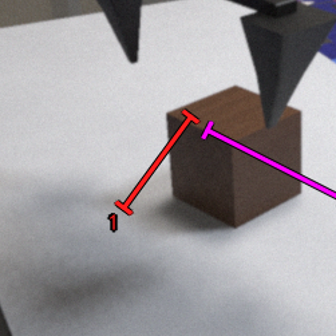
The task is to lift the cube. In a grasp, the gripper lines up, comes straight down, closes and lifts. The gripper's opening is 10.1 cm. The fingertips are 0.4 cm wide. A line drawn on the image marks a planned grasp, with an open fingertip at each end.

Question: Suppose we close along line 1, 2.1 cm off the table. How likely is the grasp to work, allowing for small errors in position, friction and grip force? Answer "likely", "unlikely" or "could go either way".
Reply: unlikely
